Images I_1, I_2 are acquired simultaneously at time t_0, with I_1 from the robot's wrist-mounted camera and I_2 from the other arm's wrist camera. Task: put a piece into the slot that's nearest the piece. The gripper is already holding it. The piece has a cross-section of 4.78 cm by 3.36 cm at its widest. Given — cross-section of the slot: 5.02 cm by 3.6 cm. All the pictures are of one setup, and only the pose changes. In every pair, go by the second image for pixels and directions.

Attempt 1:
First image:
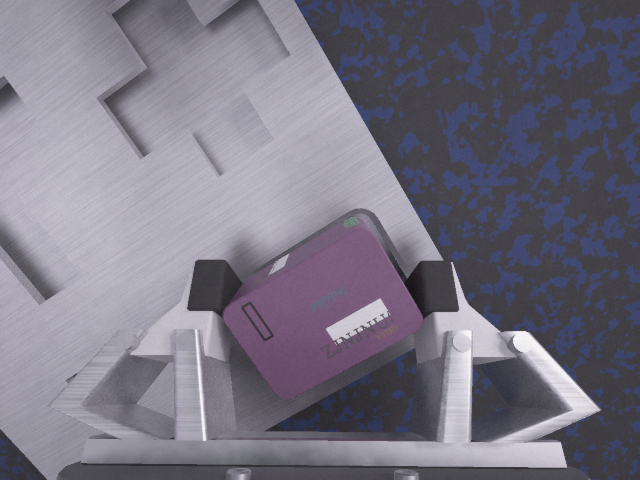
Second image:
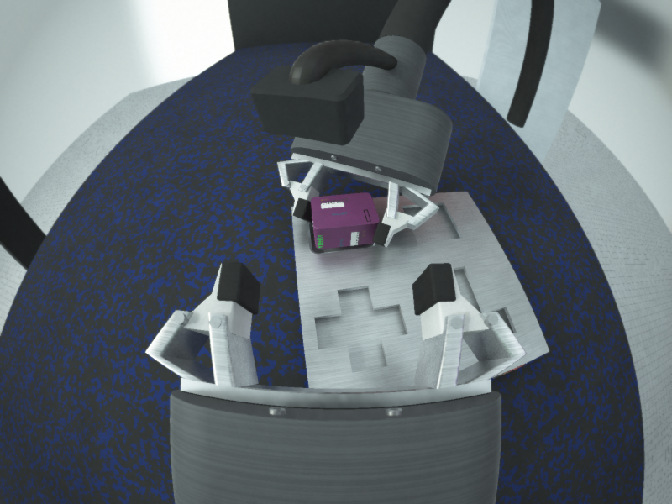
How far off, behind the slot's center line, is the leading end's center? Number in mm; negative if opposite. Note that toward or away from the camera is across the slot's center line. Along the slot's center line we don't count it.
-1.9
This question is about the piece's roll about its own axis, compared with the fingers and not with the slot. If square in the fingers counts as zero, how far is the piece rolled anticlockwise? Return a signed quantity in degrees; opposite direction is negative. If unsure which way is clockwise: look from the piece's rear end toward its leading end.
31
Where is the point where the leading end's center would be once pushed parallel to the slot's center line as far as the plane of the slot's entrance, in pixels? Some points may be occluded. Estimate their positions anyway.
[343, 233]

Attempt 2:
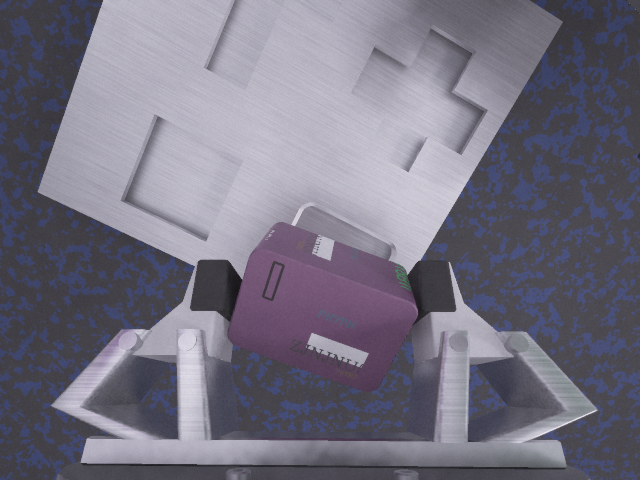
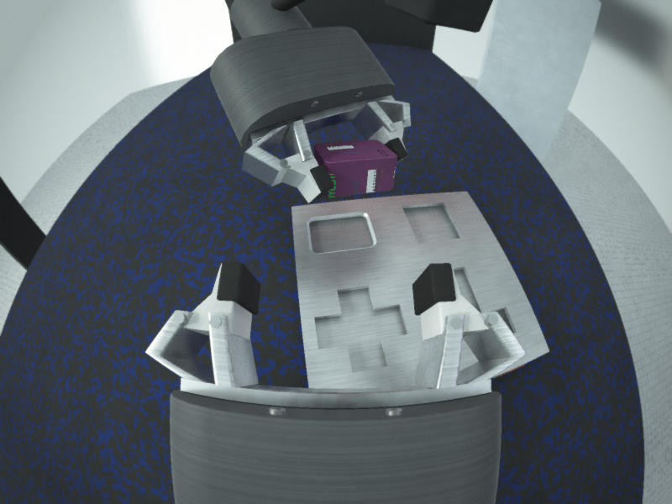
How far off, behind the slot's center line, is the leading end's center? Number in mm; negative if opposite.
1.0
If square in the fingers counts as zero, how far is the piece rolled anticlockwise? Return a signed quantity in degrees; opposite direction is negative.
-19
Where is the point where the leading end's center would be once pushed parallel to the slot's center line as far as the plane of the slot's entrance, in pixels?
[350, 231]

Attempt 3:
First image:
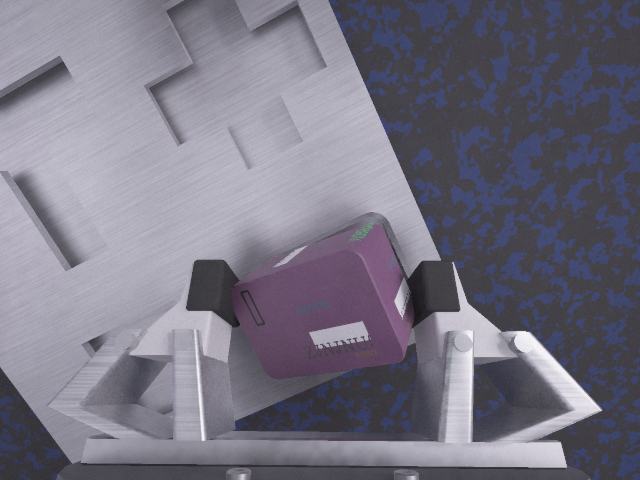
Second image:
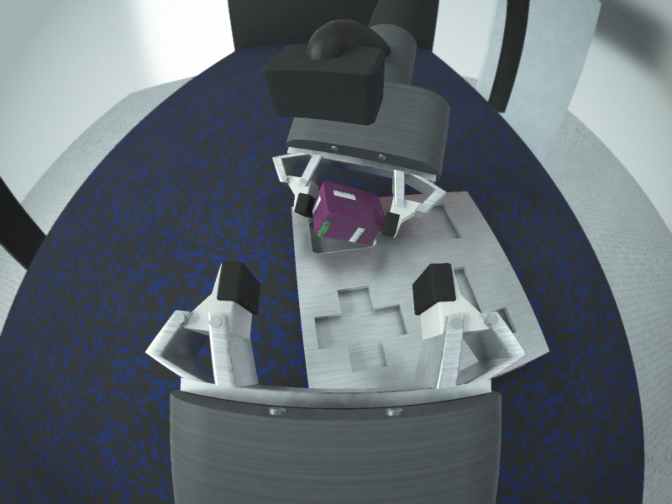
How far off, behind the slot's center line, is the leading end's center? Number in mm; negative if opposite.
-3.7
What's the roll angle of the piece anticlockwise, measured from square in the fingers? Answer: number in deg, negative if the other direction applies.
26
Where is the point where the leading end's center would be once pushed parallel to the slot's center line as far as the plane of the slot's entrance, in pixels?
[341, 234]

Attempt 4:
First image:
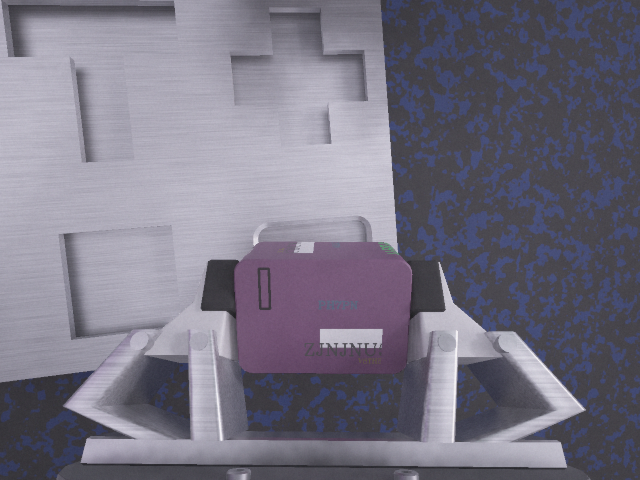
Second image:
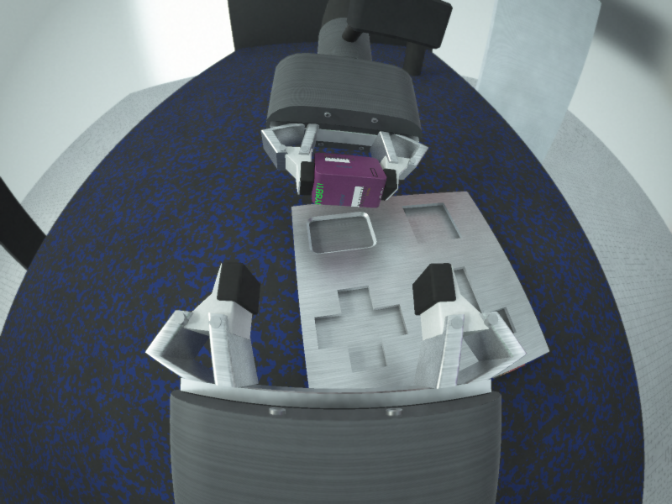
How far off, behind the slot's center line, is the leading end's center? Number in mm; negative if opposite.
5.3
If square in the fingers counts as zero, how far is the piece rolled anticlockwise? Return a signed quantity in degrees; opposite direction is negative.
0
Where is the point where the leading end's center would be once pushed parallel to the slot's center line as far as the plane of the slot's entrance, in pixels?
[343, 226]

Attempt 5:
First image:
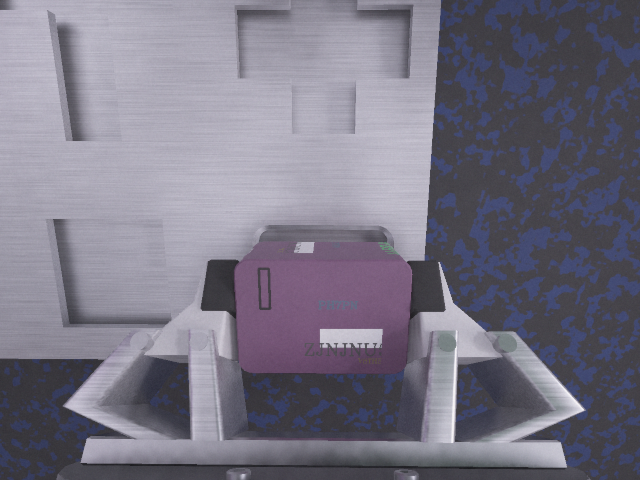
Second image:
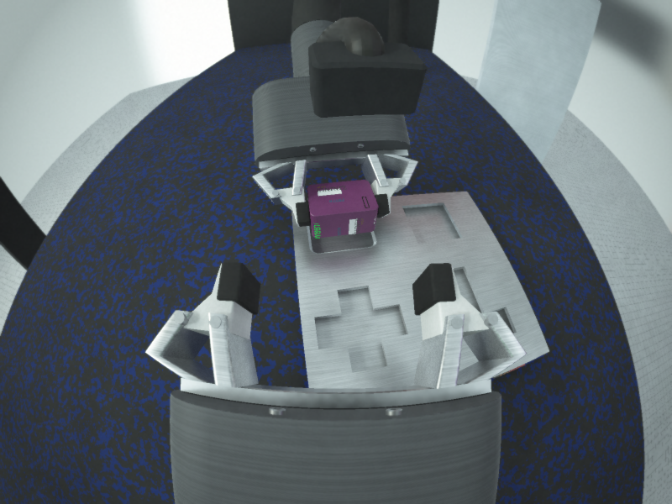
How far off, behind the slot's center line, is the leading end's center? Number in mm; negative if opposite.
0.0
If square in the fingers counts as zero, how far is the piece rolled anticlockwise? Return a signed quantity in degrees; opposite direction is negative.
0
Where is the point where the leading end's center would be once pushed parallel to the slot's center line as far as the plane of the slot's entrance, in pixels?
[340, 231]
